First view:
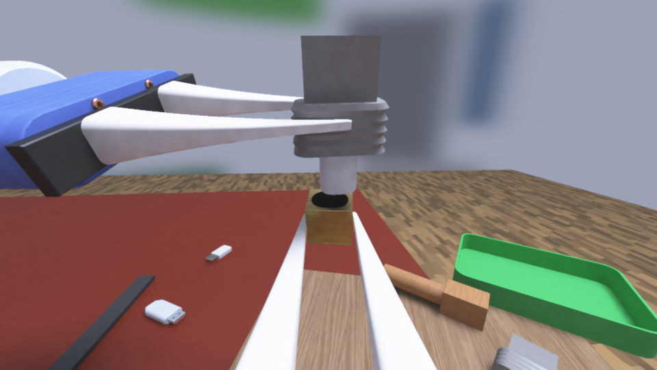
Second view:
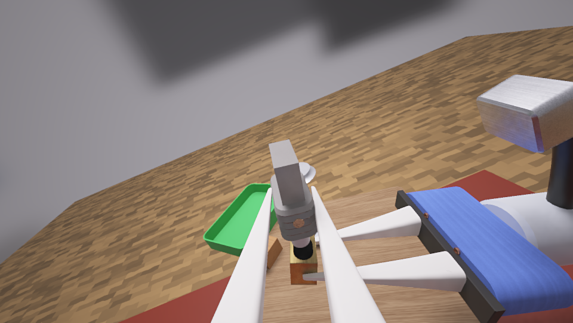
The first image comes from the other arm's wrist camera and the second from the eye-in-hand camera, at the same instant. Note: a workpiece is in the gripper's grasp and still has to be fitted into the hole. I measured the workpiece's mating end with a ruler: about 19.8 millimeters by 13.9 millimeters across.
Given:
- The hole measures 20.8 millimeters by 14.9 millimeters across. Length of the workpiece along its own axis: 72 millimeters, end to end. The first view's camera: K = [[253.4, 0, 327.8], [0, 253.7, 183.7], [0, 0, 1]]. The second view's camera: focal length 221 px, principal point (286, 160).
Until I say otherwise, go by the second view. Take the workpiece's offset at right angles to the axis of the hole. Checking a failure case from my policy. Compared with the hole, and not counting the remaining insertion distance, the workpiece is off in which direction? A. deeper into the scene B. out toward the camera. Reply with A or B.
A
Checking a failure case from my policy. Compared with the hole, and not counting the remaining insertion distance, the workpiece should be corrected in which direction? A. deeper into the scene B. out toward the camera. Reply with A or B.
B
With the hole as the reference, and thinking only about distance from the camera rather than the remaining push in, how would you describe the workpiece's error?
Further from the camera than the target
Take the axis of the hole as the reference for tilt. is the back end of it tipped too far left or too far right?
left
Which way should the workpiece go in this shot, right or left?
It should go right.
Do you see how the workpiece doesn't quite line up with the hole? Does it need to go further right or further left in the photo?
It needs to go further right.
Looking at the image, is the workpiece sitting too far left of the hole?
Yes
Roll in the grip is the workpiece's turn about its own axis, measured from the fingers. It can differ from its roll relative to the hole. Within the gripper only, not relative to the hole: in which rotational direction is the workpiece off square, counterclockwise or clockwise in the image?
Counterclockwise
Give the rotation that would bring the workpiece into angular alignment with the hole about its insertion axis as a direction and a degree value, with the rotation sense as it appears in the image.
clockwise 10 deg
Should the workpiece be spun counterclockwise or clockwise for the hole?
Clockwise
